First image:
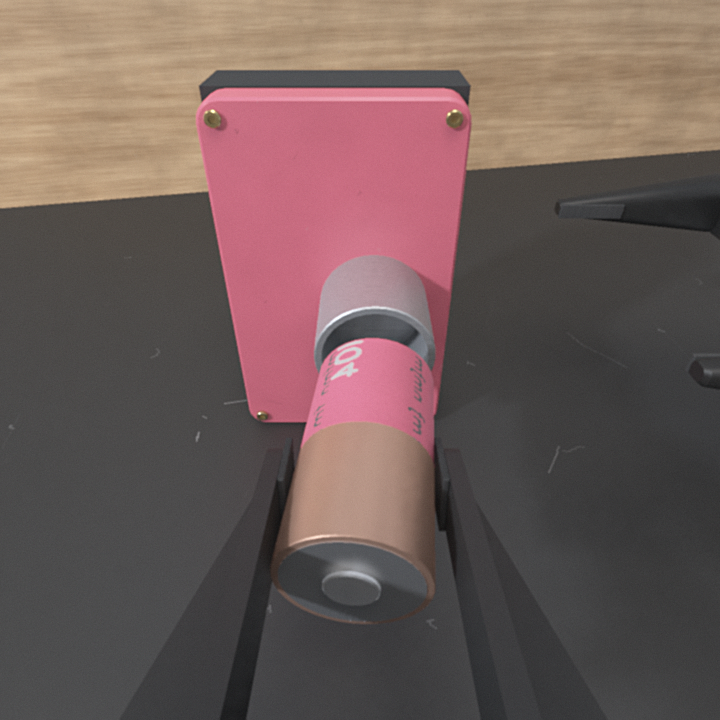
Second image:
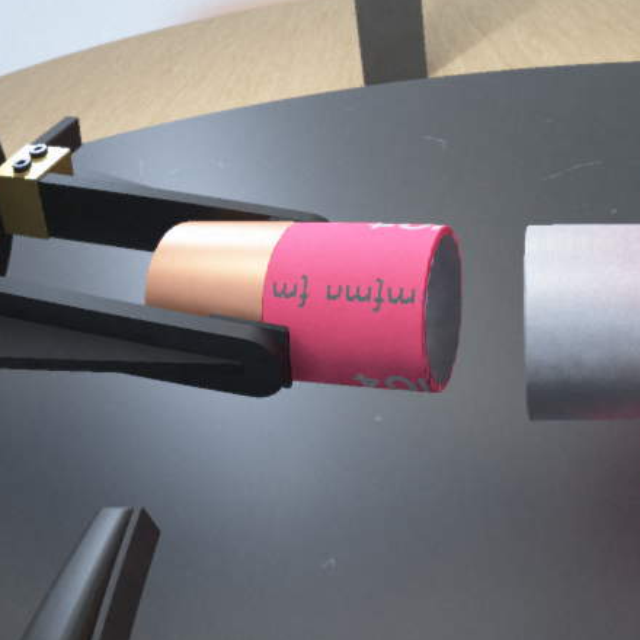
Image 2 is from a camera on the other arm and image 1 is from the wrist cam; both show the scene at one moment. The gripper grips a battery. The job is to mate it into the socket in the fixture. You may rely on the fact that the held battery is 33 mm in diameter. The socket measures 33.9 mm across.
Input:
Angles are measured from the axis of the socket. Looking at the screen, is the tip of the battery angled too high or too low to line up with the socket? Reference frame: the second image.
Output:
Too low
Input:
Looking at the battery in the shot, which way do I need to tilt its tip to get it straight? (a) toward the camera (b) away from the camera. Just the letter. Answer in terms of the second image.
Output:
b
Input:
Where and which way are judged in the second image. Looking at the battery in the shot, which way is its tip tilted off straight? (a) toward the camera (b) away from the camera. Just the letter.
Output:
a
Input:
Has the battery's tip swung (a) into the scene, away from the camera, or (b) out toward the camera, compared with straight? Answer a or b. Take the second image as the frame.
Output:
b
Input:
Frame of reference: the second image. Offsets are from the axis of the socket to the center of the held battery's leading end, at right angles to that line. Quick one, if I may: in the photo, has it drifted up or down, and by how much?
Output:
Up, 2.8 mm
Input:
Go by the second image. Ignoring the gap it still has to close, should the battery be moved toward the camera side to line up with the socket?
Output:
No
